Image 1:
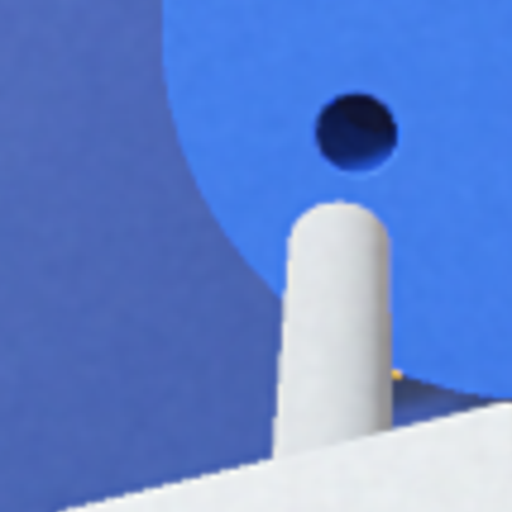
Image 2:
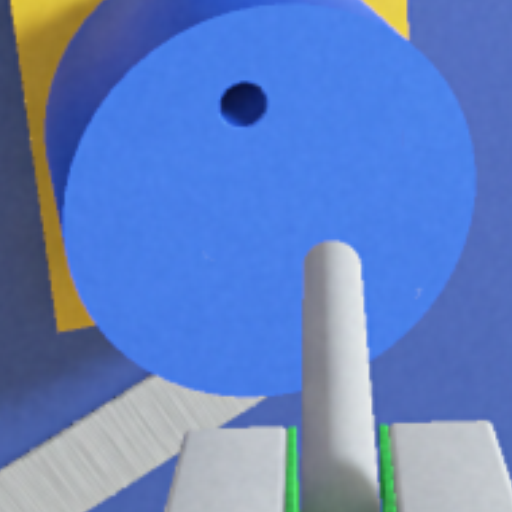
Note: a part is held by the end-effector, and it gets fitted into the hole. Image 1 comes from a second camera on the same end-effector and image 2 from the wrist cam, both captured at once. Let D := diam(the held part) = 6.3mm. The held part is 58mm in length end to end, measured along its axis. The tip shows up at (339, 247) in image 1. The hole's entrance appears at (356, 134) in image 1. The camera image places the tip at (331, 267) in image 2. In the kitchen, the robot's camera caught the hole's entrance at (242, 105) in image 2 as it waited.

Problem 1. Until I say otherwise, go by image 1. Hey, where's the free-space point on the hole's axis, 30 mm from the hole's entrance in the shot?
(322, 208)

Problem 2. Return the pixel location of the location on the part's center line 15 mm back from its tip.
(335, 367)

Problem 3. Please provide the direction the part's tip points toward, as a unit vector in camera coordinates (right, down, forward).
[0.04, -0.35, 0.94]

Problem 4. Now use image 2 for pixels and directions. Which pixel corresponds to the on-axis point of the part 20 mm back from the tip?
(335, 365)

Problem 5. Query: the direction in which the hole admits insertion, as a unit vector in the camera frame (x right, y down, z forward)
[-0.25, -0.26, 0.93]

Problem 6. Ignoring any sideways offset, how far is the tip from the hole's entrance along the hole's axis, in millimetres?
45.4 mm

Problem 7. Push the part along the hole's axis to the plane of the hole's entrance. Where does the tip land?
(243, 123)

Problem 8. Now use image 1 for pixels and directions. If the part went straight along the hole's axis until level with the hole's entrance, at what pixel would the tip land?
(388, 126)

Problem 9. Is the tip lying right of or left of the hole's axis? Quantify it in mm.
2.6 mm right

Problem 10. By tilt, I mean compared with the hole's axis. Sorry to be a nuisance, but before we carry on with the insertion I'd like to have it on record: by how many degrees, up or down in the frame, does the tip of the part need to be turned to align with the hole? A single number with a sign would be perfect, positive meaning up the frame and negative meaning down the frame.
-14°

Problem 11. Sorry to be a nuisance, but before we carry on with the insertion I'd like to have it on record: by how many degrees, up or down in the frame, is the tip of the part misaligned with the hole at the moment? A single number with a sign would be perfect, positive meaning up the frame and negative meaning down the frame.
+14°

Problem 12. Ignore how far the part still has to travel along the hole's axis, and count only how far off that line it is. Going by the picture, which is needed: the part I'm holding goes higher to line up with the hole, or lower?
lower

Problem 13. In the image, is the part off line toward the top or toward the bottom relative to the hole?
Toward the top
